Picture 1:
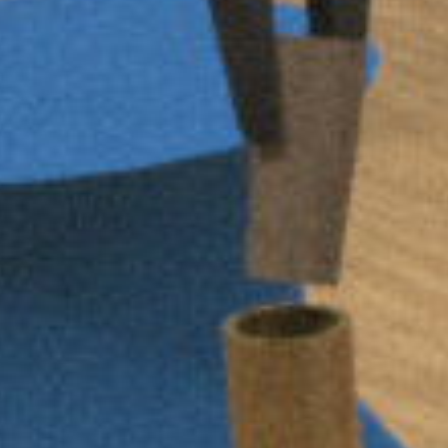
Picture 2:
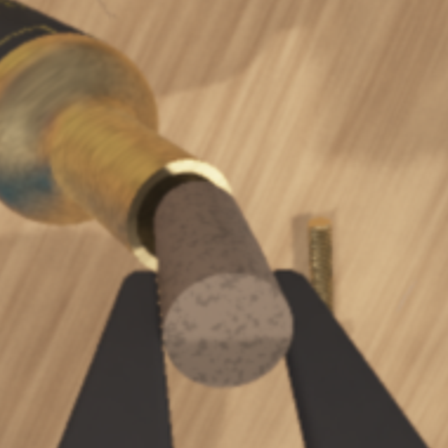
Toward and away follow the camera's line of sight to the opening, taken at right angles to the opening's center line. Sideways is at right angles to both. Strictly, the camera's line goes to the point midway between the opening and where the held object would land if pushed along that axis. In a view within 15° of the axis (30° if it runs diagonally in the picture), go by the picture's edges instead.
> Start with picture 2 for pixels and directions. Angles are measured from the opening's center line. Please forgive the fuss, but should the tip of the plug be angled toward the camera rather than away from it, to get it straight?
Yes
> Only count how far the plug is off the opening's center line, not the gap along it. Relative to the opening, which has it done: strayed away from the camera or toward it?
toward
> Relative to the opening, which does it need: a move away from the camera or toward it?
away
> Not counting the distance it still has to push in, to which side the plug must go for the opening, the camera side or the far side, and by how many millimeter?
To the far side, 1 mm.
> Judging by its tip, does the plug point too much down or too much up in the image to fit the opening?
up
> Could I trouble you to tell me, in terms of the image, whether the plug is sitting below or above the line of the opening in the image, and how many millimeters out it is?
Above, 1 mm
